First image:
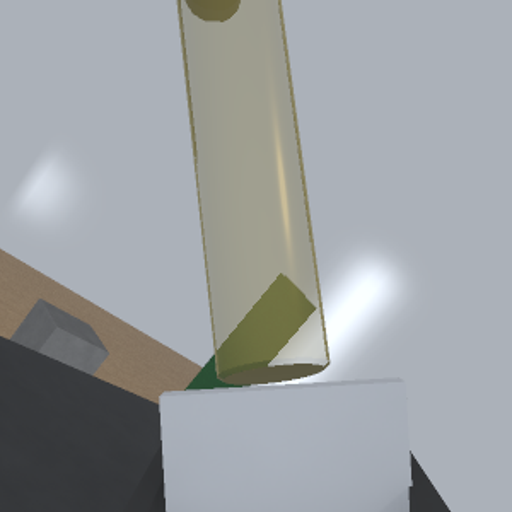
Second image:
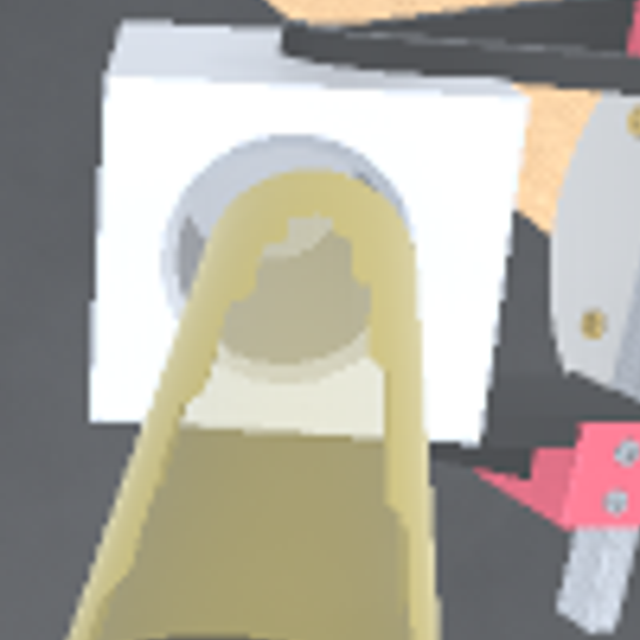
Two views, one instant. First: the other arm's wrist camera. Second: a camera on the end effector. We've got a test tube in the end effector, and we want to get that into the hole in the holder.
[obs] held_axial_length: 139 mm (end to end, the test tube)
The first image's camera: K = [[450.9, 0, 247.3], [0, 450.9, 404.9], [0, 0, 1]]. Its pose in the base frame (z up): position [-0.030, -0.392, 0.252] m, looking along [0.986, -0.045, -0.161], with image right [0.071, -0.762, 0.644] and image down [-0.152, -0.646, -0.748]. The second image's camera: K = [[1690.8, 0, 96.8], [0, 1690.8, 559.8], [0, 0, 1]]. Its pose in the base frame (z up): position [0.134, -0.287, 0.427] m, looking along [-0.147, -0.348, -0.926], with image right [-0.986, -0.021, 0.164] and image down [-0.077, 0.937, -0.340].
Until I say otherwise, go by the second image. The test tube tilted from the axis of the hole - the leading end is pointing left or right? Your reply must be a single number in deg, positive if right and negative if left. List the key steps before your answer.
Leading end at x=308, y=274
50 mm back along its center line: x=288, y=413
If it were straight, that would be at x=342, y=393
The difference has a component of 51.9 px left
At about 9.91 px/mm, that's 51.9 / 9.91 = 5.2 mm
Its tail end leans asin(5.2 / 50) = 6° that way, so its leading end points right
So: 6

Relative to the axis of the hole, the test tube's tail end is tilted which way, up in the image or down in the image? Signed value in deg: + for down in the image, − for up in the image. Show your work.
Leading end at x=308, y=274
50 mm back along its center line: x=288, y=413
If it were straight, that would be at x=342, y=393
The difference has a component of 22.3 px down in the image
At about 9.43 px/mm, that's 22.3 / 9.43 = 2.4 mm
Its tail end leans asin(2.4 / 50) = 3° that way, so its leading end points up in the image
So: 3

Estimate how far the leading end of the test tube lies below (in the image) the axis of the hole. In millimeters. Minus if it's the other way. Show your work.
Leading end at x=308, y=274, hole at x=287, y=262
Gap along the axis ≈ 3.5 mm
Pushed straight in, it lands at x=307, y=267
Its miss has a component of 5.0 px down in the image
Scale that way ≈ 7.61 px/mm
Offset = 5.0 / 7.61 = 0.7 mm
So: 0.7

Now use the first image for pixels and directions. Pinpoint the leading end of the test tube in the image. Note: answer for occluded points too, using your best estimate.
x=273, y=375

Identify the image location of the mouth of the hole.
x=276, y=389

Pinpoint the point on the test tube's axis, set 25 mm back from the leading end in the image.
x=261, y=276

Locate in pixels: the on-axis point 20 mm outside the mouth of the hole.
x=271, y=309

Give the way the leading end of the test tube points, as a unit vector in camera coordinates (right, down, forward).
[0.11, 0.99, -0.11]

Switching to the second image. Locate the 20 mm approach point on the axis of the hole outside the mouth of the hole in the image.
x=296, y=301

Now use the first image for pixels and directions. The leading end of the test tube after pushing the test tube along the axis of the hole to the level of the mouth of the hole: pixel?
x=274, y=389
